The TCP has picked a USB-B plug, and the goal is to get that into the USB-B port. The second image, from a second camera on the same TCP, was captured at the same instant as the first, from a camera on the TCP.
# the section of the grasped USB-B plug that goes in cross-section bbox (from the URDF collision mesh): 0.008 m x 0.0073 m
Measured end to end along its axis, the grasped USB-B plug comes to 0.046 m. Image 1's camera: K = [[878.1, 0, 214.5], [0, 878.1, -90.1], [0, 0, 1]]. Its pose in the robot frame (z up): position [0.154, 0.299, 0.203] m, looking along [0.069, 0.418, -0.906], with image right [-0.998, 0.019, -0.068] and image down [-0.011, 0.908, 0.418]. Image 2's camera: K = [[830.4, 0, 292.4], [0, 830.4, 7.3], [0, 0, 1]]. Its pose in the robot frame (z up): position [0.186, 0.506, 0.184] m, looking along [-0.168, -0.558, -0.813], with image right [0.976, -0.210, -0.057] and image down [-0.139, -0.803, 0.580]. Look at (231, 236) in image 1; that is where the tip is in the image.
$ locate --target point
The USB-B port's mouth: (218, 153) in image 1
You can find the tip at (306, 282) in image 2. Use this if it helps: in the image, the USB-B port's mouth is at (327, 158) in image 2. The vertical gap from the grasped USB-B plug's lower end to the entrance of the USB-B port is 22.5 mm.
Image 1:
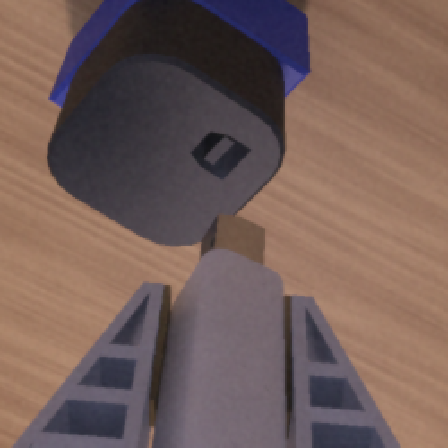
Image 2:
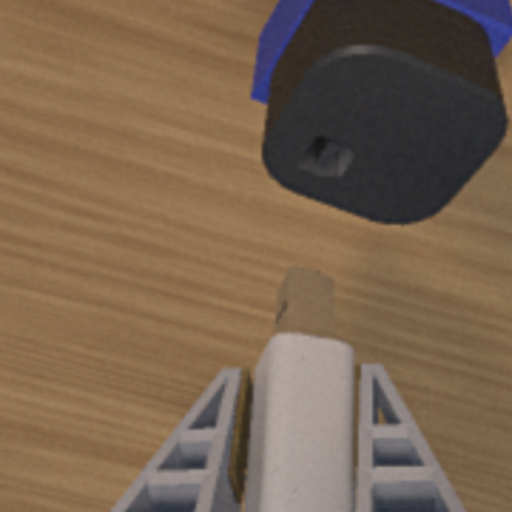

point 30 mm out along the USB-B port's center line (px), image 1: (205, 291)
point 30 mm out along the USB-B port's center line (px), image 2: (322, 309)
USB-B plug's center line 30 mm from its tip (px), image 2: (298, 494)
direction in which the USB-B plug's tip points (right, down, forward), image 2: [0.04, -0.66, 0.75]
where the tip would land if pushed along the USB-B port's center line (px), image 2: (311, 174)
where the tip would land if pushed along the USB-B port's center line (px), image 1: (237, 138)
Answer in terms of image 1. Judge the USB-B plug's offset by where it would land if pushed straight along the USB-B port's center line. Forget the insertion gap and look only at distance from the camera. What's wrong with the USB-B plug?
Too close to the camera.
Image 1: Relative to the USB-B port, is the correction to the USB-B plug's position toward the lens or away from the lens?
Away from the lens
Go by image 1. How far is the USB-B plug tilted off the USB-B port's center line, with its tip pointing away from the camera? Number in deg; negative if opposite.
6
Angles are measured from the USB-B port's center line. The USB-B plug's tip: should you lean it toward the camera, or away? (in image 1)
toward
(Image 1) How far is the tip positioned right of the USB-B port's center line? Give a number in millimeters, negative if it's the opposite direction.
3.1
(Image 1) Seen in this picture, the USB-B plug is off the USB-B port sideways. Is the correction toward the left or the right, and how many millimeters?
Toward the left, 3.1 mm
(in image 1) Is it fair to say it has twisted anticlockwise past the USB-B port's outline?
Yes
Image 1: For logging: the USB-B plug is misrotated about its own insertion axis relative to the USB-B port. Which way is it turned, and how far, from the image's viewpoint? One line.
counterclockwise 10 degrees
